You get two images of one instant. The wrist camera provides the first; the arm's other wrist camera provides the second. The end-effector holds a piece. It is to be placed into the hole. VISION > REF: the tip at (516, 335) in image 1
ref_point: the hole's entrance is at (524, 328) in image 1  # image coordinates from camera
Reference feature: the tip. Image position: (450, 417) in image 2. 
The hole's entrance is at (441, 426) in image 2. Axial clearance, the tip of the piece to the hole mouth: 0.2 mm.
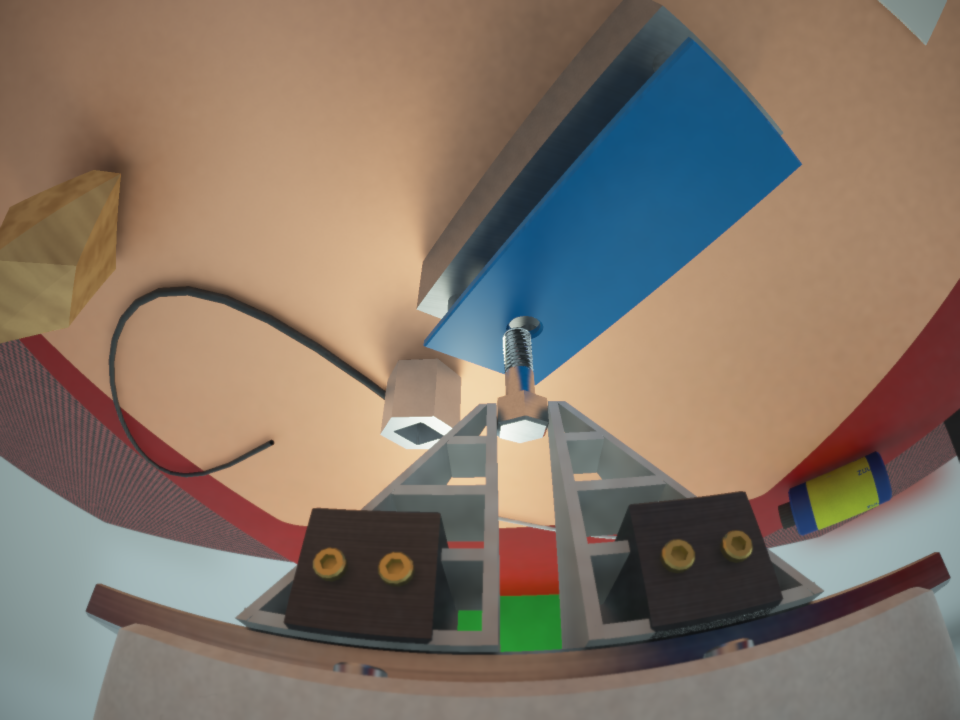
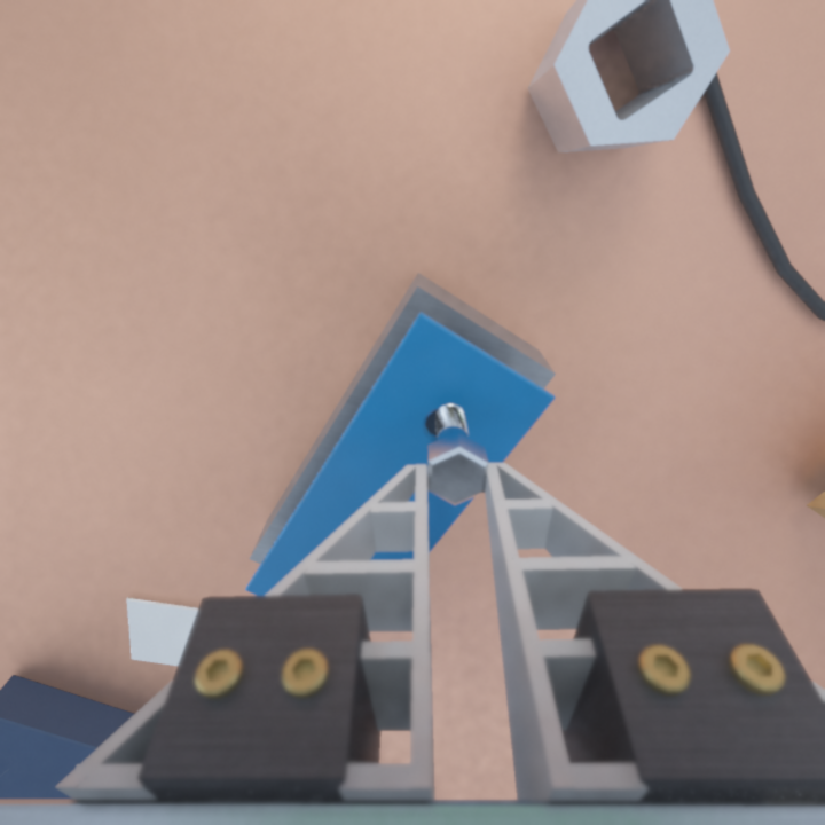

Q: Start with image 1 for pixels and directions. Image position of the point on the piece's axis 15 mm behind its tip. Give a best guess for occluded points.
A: (520, 395)
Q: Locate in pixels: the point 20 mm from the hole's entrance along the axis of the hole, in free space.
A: (530, 411)
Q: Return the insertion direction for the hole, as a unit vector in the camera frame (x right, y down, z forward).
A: [0.00, -0.81, 0.59]
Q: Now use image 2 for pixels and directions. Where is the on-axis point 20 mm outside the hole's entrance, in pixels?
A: (446, 479)
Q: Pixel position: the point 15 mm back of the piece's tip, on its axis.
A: (454, 453)
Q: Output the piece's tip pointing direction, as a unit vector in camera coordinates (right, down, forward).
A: [0.03, -0.42, 0.91]
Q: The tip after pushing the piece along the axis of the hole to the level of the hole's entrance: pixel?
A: (450, 416)
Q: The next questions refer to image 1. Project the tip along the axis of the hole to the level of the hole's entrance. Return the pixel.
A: (516, 334)
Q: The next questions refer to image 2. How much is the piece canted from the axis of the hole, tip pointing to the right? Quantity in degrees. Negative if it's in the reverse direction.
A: 0.0
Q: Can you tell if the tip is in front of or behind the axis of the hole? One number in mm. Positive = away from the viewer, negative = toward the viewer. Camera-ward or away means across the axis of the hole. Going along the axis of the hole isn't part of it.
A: -2
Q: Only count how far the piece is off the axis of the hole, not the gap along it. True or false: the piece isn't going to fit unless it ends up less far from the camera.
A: False
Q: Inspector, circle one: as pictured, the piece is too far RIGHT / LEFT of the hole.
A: Right
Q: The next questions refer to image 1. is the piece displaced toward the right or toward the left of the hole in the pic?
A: toward the left
